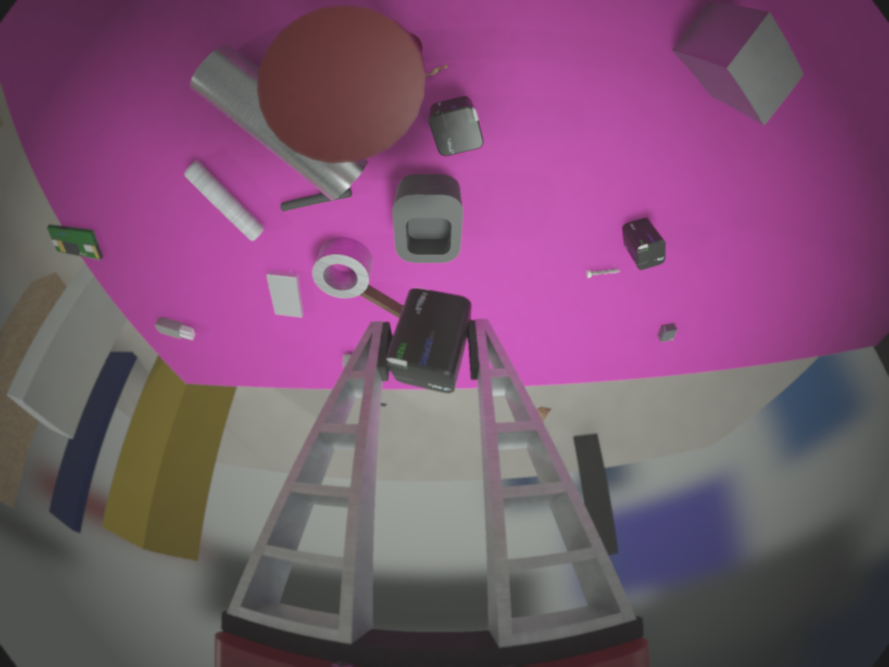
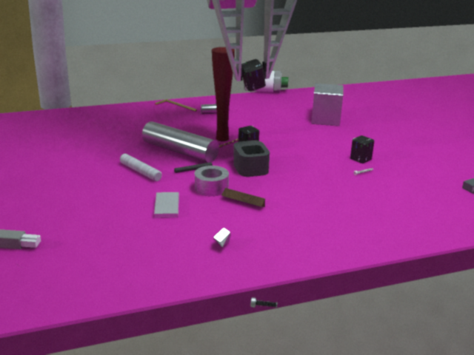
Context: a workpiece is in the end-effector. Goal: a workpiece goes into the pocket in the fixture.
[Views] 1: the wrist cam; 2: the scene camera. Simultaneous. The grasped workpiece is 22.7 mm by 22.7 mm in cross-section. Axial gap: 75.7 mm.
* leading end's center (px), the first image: [441, 307]
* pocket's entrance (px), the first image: [428, 237]
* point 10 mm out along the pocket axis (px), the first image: [428, 247]
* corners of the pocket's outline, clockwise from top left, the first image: [405, 218], [452, 218], [450, 254], [407, 254]
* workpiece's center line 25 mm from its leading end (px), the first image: [423, 370]
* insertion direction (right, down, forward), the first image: [-0.01, -0.78, 0.63]
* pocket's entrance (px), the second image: [252, 149]
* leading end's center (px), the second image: [254, 85]
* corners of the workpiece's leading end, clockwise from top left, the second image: [243, 83], [259, 78], [266, 86], [249, 92]
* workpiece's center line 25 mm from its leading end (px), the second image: [251, 67]
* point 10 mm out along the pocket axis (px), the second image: [253, 142]
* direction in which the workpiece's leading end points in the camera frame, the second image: [0.16, 0.72, 0.68]
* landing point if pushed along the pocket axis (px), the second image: [252, 142]
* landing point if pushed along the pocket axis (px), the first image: [440, 204]

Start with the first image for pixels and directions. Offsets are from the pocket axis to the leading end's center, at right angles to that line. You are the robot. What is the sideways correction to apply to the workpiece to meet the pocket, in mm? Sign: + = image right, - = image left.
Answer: -6 mm

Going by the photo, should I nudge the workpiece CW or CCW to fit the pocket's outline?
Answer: Nudge it 3° CW.

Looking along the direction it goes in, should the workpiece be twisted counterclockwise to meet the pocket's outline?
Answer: No.

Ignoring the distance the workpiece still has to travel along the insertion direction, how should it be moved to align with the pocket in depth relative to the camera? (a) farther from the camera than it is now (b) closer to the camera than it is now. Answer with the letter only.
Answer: a

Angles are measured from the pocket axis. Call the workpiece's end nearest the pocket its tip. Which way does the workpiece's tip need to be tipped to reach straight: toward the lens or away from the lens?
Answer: Away from the lens, by 13°.

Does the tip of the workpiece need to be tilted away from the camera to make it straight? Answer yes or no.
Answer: yes

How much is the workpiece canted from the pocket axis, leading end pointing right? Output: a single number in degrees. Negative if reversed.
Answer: +14

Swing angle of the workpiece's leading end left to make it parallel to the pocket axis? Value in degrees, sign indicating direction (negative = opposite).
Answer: +14
